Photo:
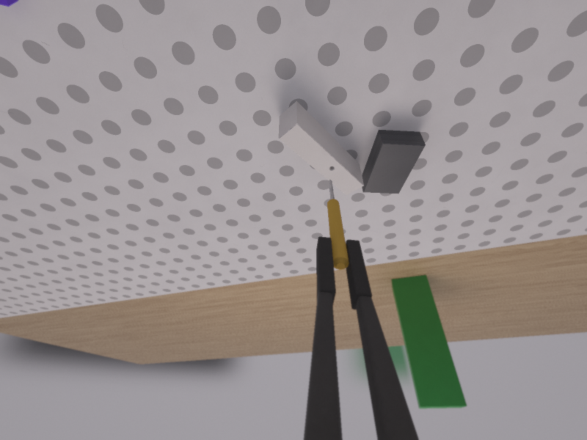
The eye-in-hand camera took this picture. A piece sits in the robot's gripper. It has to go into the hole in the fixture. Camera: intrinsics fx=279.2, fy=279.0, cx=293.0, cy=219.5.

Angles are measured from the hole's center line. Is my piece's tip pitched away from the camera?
Yes.

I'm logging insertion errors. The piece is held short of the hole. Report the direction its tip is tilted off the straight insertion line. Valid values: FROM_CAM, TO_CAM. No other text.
FROM_CAM

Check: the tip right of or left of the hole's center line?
left

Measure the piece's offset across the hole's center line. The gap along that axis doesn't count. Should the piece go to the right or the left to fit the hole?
It should go to the right.

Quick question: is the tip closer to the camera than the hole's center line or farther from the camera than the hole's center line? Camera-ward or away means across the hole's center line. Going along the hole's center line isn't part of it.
closer

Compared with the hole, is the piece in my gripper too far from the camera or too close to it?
It's too close to the camera.

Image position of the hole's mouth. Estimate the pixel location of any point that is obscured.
[331, 168]

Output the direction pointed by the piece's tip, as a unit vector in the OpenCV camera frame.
[0.06, -0.53, 0.85]

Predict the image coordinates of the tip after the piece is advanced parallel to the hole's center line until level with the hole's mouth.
[328, 166]

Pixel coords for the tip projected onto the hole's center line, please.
[333, 181]
